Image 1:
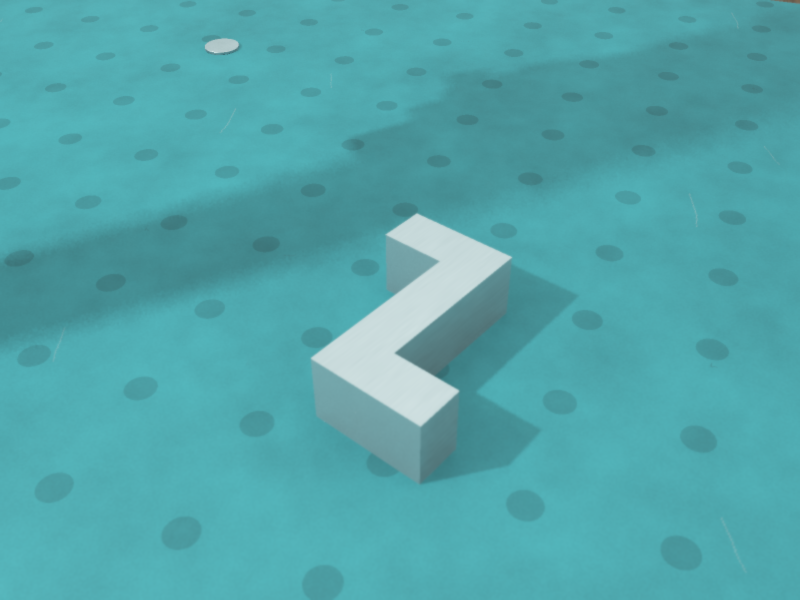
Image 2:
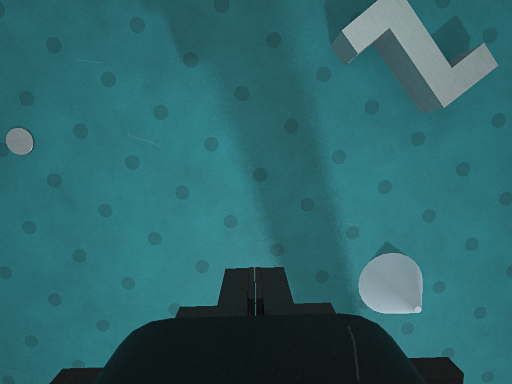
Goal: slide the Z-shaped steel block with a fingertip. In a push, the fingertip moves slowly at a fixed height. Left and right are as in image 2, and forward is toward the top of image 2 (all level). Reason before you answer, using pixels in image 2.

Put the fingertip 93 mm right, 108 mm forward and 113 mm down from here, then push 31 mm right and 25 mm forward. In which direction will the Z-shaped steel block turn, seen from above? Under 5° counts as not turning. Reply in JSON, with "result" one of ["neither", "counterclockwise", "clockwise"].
Center of mass: [409, 55]
Path: [374, 84] to [415, 50]
The line of the push goes through the center of mass.
That leaves almost no lever to turn it.
Answer: {"result": "neither"}
